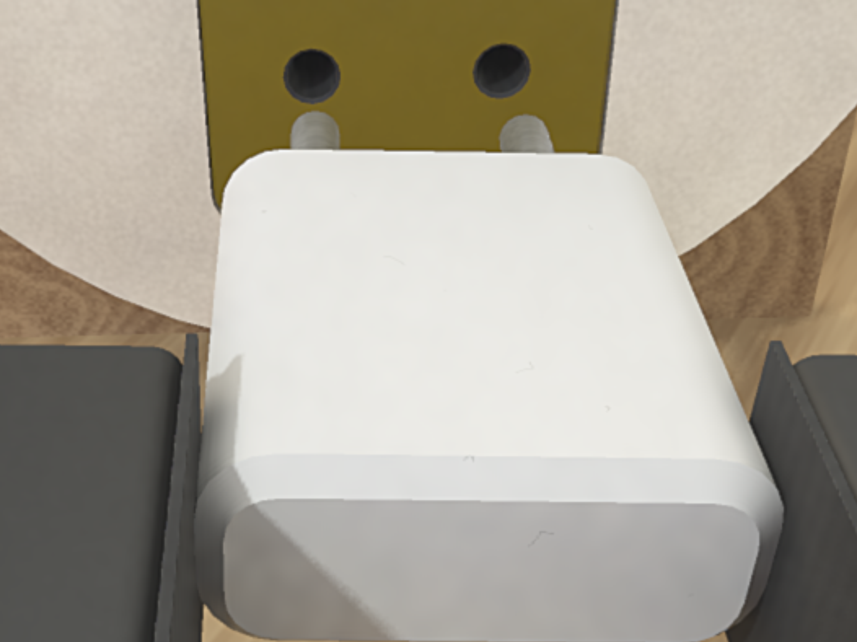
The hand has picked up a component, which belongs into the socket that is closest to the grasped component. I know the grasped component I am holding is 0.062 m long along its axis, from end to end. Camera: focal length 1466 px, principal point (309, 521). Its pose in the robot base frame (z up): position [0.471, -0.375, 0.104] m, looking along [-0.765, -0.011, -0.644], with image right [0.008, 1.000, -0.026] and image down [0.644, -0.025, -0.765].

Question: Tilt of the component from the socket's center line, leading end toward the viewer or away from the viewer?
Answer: away

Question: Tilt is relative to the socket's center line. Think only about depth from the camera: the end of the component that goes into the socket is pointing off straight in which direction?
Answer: Away from the camera

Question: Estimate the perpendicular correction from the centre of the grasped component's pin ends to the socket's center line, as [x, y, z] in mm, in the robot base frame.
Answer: [0.0, -0.2, -1.1]

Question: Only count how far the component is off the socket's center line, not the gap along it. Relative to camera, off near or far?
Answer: Near

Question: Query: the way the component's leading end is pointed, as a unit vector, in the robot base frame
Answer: [-1.00, 0.00, -0.03]

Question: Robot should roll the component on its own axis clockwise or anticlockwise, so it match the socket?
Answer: anticlockwise

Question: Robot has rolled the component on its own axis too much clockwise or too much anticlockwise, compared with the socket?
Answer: clockwise

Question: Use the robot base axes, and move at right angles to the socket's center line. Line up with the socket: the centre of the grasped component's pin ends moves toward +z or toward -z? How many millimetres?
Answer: -z, 1.1 mm

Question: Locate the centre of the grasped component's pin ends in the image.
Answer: (419, 133)

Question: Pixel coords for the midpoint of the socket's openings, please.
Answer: (406, 73)

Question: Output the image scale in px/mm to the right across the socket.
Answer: 10.1

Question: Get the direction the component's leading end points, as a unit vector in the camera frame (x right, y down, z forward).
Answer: [-0.01, -0.62, 0.79]

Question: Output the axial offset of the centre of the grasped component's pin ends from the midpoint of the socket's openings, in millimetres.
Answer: 15.9 mm

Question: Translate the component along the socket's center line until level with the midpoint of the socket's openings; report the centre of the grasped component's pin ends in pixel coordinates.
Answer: (408, 63)
